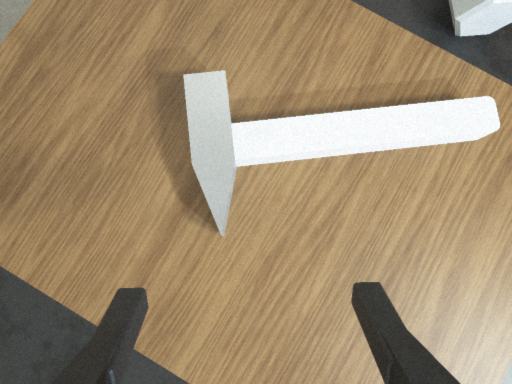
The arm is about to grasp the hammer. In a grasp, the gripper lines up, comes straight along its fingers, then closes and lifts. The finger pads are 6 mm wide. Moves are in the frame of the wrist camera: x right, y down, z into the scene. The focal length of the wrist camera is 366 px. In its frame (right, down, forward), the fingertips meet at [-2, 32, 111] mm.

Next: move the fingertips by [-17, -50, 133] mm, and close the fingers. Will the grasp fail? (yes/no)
no

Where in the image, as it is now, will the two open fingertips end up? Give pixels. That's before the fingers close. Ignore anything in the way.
[181, 165] and [274, 163]

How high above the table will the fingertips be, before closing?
20 mm
